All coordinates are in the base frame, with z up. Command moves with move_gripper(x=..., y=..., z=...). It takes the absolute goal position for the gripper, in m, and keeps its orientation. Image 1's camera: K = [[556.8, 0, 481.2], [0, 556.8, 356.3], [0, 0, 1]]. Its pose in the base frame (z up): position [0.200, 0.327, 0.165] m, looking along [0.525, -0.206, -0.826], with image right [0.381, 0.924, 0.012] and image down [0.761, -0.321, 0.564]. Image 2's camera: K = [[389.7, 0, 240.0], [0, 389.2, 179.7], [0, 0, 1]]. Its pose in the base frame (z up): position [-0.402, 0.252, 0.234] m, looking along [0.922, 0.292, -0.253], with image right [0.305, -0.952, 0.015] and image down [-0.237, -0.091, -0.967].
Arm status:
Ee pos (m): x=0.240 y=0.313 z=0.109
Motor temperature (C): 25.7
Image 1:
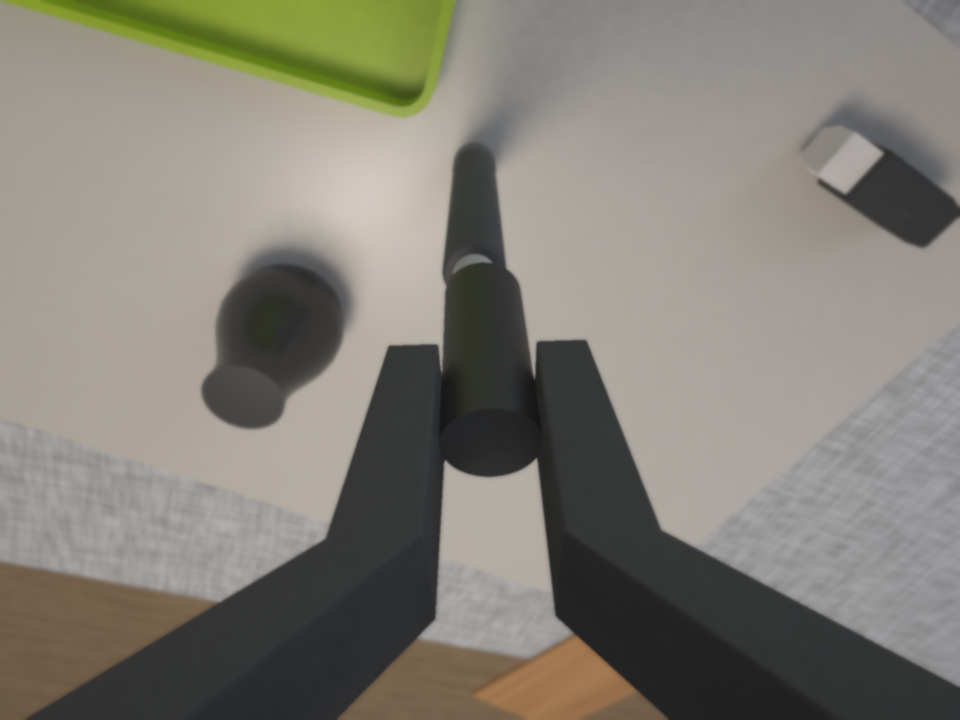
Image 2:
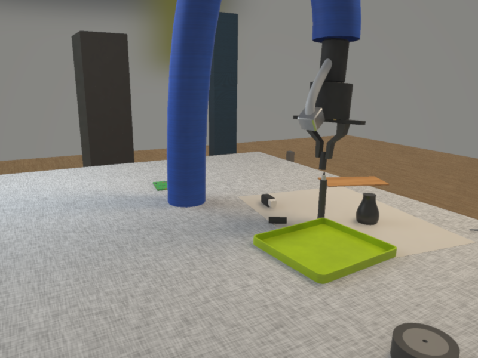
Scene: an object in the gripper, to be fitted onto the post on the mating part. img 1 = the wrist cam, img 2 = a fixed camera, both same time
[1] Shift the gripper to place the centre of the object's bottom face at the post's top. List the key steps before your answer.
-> Now at x=0.240 y=0.313 z=0.109
Move by x=0.004 y=-0.003 z=-0.005
x: 0.240 + 0.004 = 0.244
y: 0.313 - 0.003 = 0.310
z: 0.109 - 0.005 = 0.104
So: move_gripper(x=0.244, y=0.310, z=0.104)
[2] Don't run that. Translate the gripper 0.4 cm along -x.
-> move_gripper(x=0.236, y=0.313, z=0.109)
